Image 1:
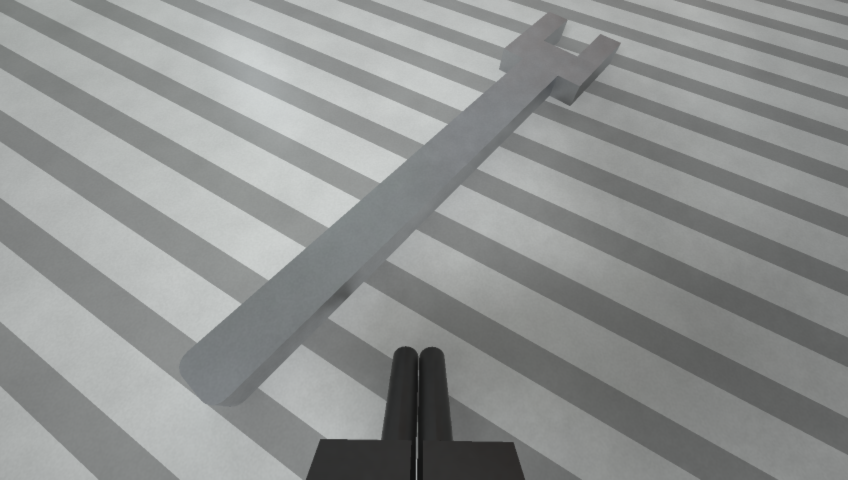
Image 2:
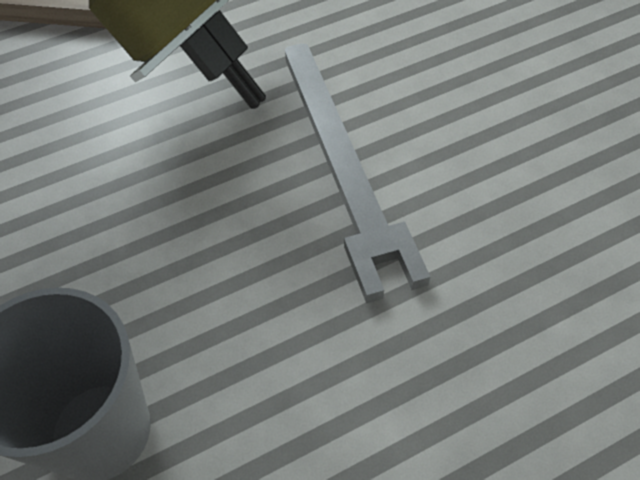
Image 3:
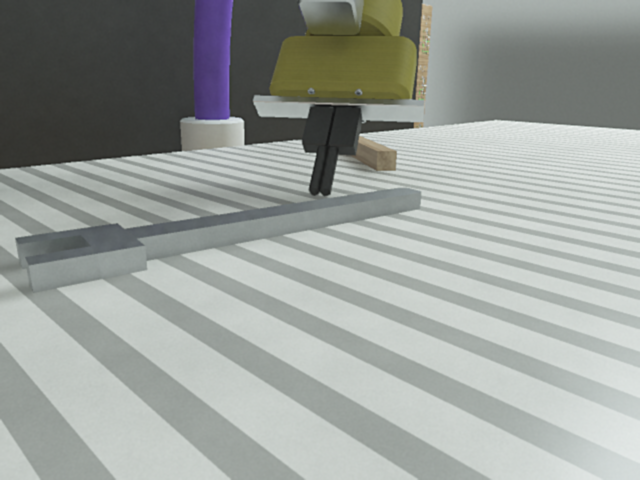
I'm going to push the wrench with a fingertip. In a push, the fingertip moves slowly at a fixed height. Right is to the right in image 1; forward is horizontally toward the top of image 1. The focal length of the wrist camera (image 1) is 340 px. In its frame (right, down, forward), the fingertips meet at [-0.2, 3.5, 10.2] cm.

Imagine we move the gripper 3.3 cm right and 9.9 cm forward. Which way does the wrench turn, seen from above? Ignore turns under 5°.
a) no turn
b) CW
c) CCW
a

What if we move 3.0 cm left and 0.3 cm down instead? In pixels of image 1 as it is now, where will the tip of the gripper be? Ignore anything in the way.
[321, 358]
